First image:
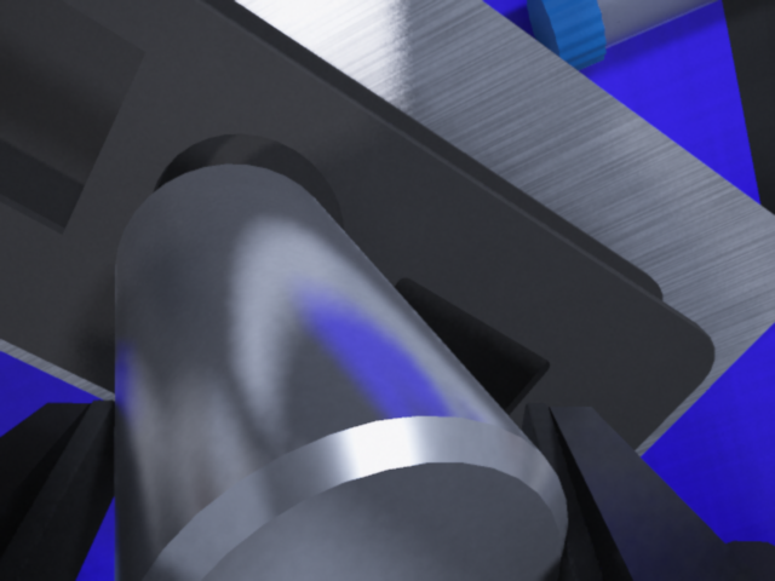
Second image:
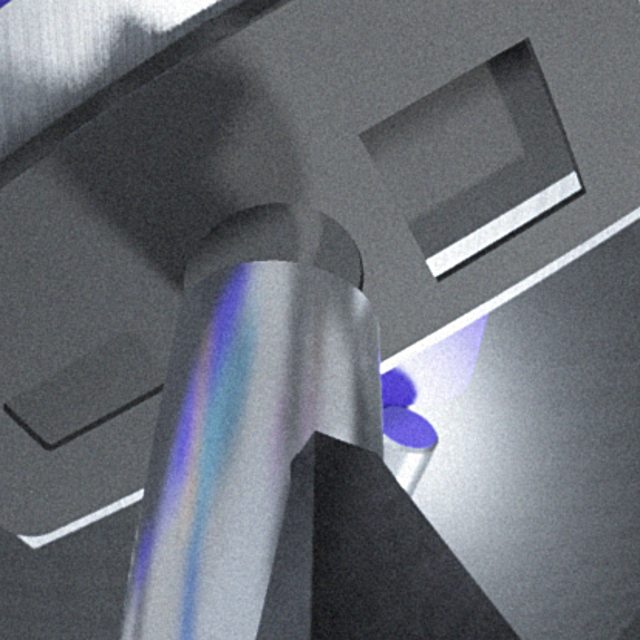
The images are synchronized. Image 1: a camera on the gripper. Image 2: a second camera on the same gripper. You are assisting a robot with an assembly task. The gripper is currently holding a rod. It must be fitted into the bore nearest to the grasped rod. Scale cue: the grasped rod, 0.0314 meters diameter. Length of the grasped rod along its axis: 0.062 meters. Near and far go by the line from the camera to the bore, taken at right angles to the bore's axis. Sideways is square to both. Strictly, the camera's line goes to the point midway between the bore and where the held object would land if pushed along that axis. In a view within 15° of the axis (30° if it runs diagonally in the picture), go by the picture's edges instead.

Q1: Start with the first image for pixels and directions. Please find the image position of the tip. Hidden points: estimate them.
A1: (232, 267)
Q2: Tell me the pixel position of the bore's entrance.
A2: (247, 232)
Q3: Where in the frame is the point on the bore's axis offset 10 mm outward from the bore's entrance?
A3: (234, 254)
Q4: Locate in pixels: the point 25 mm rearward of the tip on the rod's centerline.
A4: (265, 352)
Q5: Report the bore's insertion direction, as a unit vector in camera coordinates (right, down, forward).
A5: [-0.01, -0.41, 0.91]
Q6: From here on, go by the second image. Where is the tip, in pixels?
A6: (278, 322)
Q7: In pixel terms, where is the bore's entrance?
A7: (275, 287)
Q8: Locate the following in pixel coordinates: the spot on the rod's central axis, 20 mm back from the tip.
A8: (269, 432)
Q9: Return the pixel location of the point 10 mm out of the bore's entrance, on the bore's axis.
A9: (283, 318)
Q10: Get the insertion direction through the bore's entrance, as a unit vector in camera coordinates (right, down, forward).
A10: [-0.16, -0.44, 0.88]
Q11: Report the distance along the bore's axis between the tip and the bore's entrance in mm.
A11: 12 mm
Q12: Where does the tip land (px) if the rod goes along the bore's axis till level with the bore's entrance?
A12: (268, 284)
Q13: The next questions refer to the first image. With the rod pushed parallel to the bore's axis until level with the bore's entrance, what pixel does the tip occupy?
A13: (248, 239)
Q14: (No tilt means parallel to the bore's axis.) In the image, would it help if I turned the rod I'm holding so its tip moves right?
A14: Yes
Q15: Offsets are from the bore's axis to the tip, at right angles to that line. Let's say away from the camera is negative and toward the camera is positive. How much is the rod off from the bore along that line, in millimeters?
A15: -1 mm
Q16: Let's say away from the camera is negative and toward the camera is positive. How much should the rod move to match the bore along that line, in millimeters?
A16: +1 mm
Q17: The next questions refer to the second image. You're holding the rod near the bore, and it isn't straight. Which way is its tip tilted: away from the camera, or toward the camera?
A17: toward
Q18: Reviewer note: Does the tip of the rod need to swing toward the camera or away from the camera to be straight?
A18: The tip needs to swing 15° away from the camera.
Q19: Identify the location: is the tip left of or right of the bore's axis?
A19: left
